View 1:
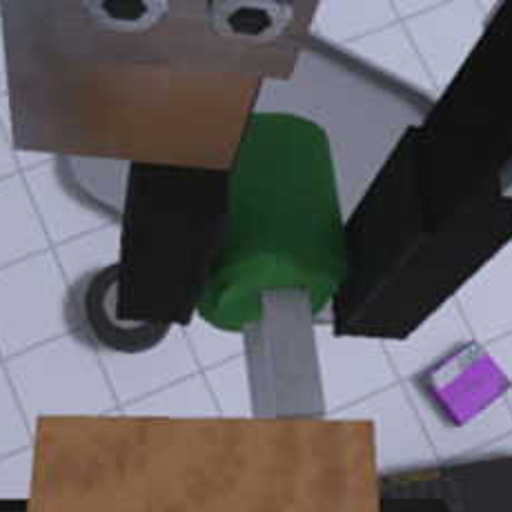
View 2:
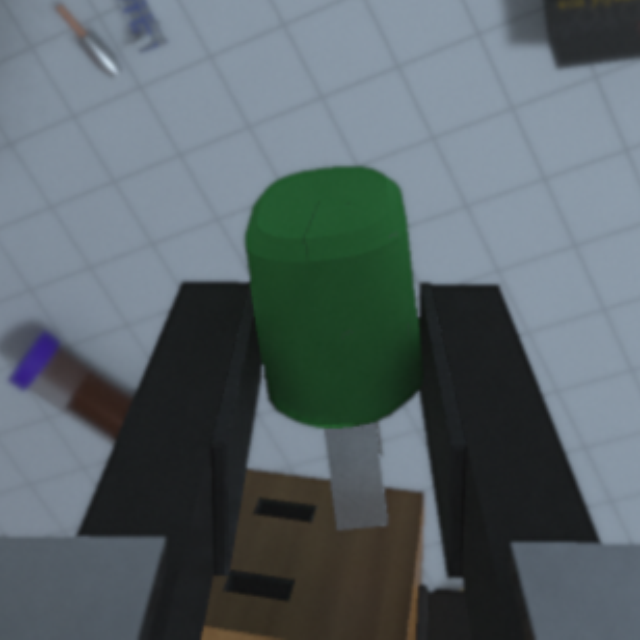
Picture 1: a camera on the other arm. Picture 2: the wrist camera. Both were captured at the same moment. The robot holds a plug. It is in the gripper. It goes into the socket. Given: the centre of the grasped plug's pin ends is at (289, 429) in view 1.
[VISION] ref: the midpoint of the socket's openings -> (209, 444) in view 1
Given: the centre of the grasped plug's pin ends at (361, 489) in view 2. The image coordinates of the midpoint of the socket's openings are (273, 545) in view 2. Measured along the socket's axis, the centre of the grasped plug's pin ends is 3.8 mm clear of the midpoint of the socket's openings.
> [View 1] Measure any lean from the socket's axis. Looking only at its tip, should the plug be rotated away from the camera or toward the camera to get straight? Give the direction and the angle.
Toward the camera, 2.0°
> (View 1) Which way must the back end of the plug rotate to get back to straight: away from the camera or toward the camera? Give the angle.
Away from the camera, 2.0°
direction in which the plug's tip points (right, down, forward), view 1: [0.10, 0.93, -0.36]
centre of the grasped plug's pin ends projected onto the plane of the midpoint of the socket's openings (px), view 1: (289, 458)
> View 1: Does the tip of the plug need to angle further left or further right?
Further left
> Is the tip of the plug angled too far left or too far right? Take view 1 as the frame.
Too far right
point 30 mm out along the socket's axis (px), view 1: (214, 223)
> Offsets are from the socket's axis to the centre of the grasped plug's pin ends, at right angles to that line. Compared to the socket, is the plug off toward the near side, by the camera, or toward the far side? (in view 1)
Toward the far side, 7.6 mm.
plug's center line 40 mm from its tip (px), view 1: (252, 160)
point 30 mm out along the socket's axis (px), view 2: (271, 326)
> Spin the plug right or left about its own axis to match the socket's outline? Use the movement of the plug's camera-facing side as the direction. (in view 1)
left
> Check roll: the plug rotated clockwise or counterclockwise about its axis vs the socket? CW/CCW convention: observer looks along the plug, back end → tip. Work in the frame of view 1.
counterclockwise
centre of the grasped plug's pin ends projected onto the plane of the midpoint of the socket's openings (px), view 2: (361, 514)
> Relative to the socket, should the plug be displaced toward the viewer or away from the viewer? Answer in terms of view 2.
Toward the viewer
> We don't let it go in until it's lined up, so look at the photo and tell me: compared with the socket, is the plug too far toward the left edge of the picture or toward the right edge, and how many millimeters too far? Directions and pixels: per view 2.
Toward the right edge, 11.4 mm
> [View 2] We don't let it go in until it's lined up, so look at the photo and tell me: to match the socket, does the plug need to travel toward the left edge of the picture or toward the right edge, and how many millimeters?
Toward the left edge, 11.4 mm
